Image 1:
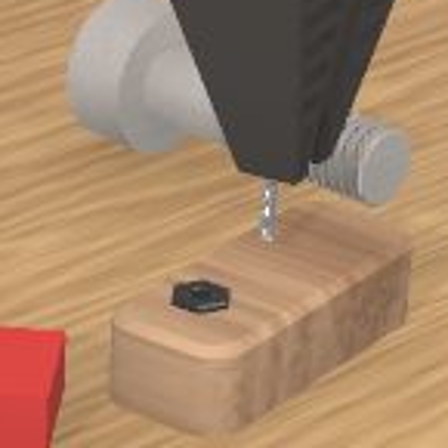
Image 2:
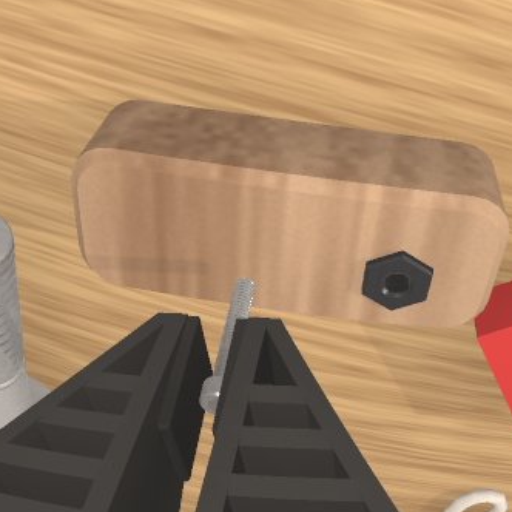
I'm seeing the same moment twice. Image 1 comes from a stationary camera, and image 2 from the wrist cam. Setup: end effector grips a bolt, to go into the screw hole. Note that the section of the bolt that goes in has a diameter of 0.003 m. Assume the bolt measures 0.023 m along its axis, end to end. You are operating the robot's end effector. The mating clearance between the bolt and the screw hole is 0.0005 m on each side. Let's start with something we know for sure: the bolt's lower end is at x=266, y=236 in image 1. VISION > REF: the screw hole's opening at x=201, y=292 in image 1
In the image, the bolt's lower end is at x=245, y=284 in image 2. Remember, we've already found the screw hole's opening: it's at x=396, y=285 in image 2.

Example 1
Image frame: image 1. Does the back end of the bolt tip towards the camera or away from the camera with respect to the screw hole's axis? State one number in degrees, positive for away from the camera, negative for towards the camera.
0
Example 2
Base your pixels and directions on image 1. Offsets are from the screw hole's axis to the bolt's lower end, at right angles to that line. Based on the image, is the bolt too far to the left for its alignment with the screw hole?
No
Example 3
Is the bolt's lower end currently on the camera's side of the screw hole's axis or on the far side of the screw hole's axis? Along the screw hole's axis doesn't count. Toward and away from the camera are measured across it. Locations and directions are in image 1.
Far side
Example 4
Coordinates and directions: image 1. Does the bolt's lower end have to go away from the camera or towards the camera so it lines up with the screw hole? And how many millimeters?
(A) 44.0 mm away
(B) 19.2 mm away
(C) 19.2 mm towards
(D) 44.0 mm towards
C
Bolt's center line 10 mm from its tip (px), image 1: x=270, y=185
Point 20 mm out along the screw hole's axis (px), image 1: x=206, y=187
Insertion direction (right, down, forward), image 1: [-0.05, 0.89, 0.46]
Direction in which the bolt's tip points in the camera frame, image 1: [-0.05, 0.89, 0.46]
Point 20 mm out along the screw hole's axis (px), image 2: x=400, y=390
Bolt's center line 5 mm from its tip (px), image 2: x=239, y=308
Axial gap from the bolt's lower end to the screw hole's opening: 2.3 mm
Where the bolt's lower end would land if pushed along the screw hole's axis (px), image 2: x=247, y=274
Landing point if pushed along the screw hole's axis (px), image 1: x=265, y=248
